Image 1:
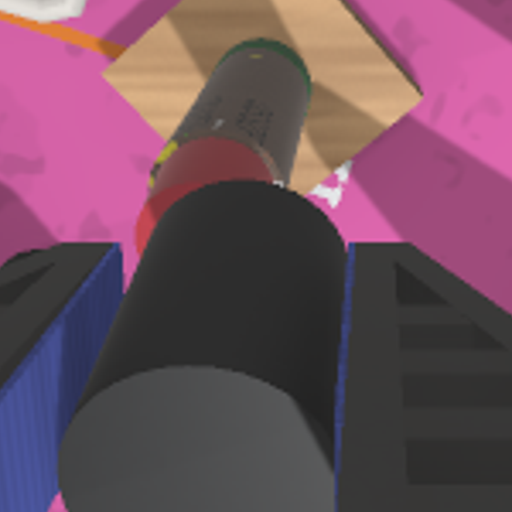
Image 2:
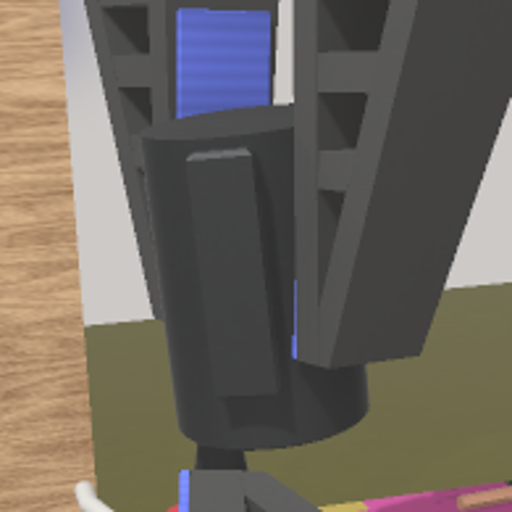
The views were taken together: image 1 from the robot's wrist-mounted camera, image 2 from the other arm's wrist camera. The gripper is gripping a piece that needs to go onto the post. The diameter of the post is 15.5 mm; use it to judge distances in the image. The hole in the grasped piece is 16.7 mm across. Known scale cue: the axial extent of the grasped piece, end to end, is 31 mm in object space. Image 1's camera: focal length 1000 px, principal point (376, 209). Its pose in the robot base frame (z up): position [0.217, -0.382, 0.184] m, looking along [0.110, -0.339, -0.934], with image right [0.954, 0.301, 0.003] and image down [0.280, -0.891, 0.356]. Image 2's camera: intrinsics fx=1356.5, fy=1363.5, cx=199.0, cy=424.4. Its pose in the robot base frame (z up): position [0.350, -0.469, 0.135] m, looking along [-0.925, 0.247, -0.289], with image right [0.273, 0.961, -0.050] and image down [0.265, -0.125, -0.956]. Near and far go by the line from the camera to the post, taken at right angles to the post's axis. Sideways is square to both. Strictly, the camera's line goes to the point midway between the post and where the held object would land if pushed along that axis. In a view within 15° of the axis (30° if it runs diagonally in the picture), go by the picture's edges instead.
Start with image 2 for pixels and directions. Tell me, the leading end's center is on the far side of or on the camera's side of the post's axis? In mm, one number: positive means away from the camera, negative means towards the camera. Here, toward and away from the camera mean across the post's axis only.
-5

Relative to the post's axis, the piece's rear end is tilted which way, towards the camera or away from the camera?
towards

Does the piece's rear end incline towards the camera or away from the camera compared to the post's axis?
towards
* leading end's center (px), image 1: (248, 271)
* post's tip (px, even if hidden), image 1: (180, 277)
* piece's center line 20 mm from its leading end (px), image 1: (221, 391)
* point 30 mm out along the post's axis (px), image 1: (109, 444)
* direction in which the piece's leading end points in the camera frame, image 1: [-0.01, -0.44, 0.90]
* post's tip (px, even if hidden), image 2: (219, 432)
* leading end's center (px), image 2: (273, 415)
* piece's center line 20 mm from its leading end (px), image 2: (253, 231)
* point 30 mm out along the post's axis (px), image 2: (205, 158)
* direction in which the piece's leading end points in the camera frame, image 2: [0.12, 0.93, 0.34]
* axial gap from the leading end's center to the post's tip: 3 mm
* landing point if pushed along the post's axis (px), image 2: (274, 443)
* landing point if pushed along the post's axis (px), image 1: (251, 258)

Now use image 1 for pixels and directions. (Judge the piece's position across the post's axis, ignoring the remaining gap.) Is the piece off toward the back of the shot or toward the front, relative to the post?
Toward the front

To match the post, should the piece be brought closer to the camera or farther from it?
Farther
